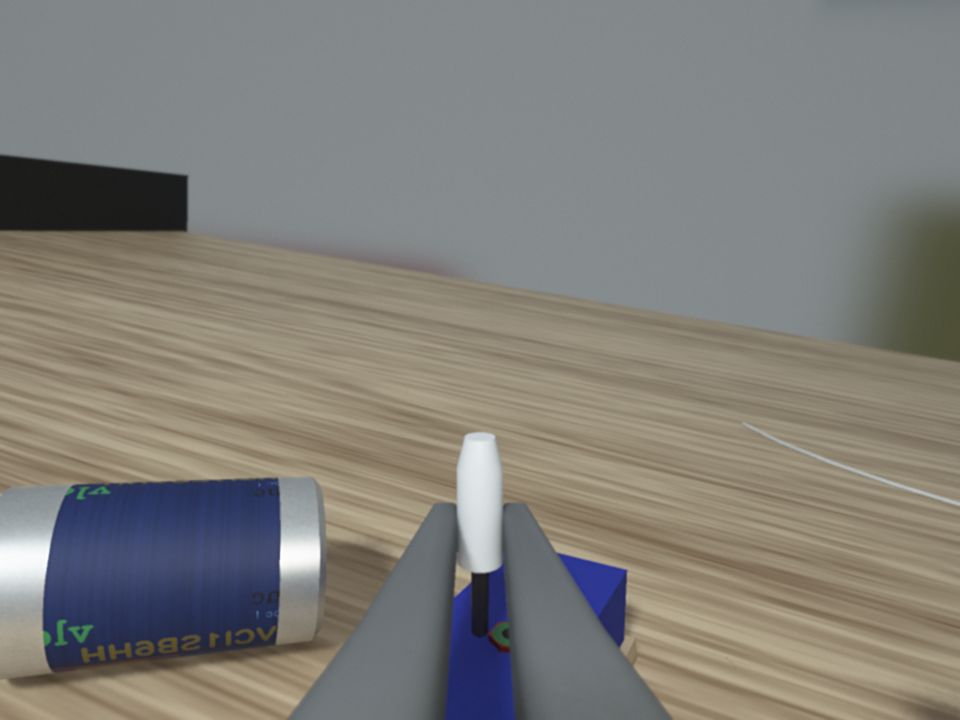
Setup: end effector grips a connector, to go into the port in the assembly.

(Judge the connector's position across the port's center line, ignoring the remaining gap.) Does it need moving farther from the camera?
Yes.
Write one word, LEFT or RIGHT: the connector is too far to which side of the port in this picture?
LEFT
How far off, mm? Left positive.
7 mm
